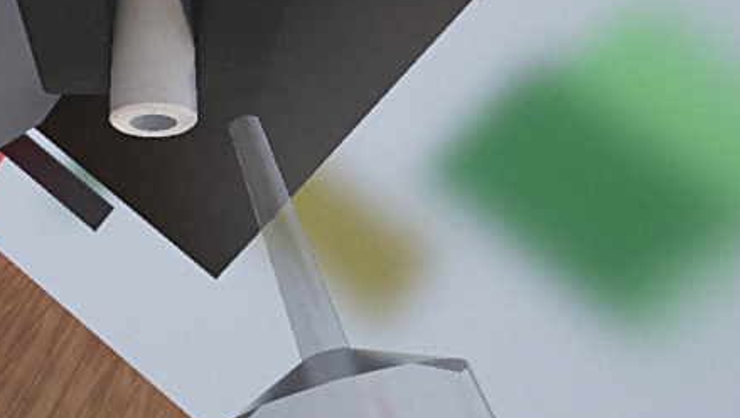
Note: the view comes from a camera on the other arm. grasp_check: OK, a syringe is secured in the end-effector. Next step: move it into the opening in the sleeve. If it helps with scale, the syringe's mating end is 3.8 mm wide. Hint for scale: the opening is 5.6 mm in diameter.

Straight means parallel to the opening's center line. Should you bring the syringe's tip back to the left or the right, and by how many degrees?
The right, 12°
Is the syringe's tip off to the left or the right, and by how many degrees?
The left, 12°
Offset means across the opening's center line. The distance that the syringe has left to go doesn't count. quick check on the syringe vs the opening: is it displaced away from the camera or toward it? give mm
toward the camera, 9.2 mm
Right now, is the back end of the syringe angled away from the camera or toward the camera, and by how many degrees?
Toward the camera, 13 degrees
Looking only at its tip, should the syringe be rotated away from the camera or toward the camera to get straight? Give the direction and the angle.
Toward the camera, 13°
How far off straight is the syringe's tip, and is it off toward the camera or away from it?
13°, away from the camera
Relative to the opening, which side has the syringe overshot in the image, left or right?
Right
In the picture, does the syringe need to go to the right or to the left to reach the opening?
It needs to go to the left.
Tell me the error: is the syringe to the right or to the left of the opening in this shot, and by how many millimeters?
To the right, 9.7 millimeters
